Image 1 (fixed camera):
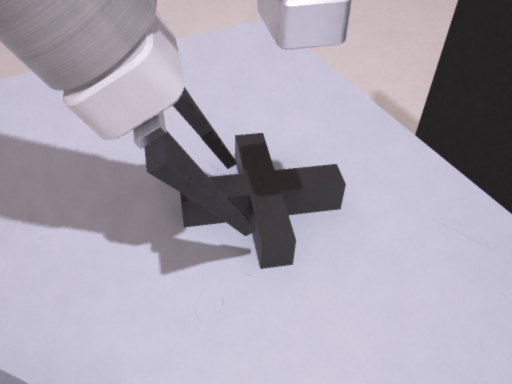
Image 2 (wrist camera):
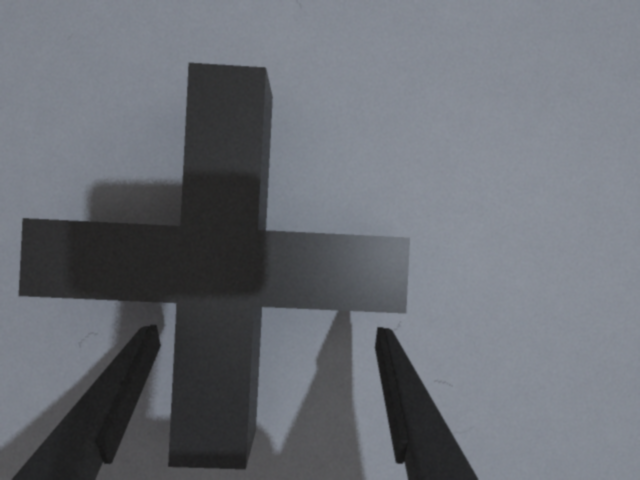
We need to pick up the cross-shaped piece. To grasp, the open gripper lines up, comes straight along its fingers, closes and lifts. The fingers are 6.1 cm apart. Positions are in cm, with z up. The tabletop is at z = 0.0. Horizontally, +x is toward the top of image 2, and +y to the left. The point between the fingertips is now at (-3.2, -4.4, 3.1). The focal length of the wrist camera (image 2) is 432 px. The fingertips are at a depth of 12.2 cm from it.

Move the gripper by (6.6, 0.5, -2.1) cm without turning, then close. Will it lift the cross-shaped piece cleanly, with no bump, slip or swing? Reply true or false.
true

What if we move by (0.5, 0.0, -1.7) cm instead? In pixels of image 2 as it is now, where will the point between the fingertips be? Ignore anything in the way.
(273, 307)

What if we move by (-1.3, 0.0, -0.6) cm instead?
(270, 375)

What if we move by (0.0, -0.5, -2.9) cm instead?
(289, 317)

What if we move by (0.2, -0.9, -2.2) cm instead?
(302, 315)
